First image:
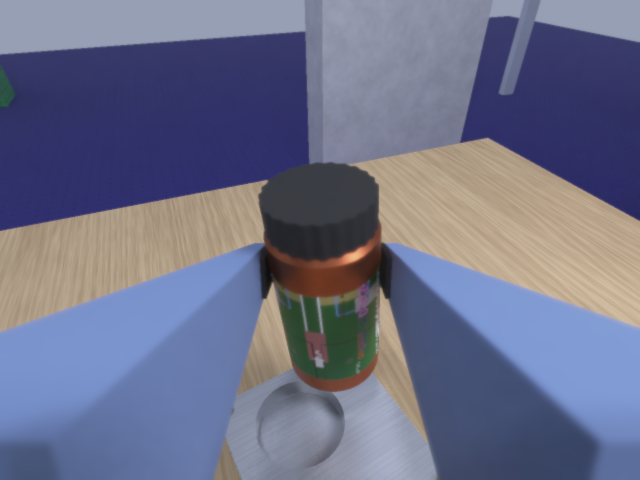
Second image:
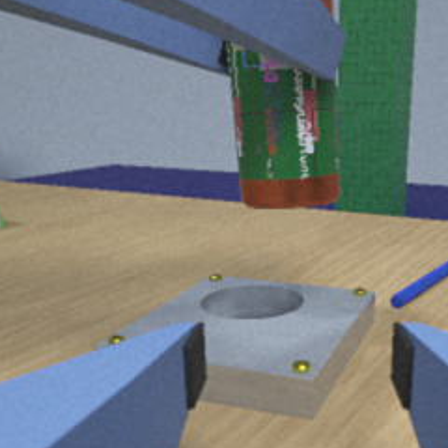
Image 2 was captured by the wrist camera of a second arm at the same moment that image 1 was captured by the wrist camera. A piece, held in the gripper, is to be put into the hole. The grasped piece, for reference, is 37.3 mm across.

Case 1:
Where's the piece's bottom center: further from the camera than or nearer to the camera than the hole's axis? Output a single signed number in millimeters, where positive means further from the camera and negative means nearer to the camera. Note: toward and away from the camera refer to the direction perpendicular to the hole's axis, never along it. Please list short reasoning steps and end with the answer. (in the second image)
The second image: bottom at [291, 202], hole at [252, 301]
The first image: bottom at [334, 354], hole at [300, 421]
Let g be the gap along the axis, d the offset away from the second image's camera, and s the offset to the right in the second image
s ≈ 16.3 mm
In the second image it looks 36.4 mm out along the axis: 0.94 g + 0.33 d - 0.01 s = 36.4
In the first image it looks 17.0 mm across the axis (right is positive): -0.71 d + 0.71 s = 17.0
Solving: g = 41.6 mm, d = -7.6 mm
So: -7.6

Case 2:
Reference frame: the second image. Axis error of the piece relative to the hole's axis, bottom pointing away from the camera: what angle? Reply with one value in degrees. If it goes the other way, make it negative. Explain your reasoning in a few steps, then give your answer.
If it were straight, the piece would be seen about 80° from end-on
It's seen about 83° from end-on
Its top leans 83 - 80 = 3° further from the camera, so its bottom points nearer to the camera
So: -3

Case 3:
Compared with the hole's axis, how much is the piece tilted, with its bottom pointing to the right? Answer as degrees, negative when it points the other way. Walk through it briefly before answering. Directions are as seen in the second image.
Bottom at [291, 202]
30 mm back along its center line: [285, 118]
If it were straight, that would be at [290, 118]
The difference has a component of 4.4 px to the left
At about 2.79 px/mm, that's 4.4 / 2.79 = 1.6 mm
Its top leans asin(1.6 / 30) = 3° that way, so its bottom points to the right
So: 3

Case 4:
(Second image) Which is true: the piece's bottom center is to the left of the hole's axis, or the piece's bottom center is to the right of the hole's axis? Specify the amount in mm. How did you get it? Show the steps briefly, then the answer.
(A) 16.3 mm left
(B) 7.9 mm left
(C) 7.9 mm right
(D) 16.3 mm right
Bottom at [291, 202], hole at [252, 301]
Gap along the axis ≈ 41.4 mm
Pushed straight in, it lands at [292, 306]
Its miss has a component of 40.0 px to the right
Scale that way ≈ 2.45 px/mm
Offset = 40.0 / 2.45 = 16.3 mm
So: D

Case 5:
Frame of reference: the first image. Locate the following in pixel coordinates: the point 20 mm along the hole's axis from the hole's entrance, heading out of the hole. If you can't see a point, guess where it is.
[298, 399]

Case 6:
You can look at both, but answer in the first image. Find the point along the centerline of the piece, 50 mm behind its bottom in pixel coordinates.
[325, 268]

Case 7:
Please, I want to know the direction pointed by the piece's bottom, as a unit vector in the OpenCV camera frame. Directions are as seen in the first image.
[0.07, 0.77, 0.64]

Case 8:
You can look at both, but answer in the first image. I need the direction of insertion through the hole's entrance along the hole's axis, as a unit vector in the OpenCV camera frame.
[0.00, 0.77, 0.63]

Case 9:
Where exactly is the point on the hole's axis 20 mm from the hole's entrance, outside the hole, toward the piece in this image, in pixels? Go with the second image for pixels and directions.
[250, 253]

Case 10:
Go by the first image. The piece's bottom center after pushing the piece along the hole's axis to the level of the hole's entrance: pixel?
[333, 404]
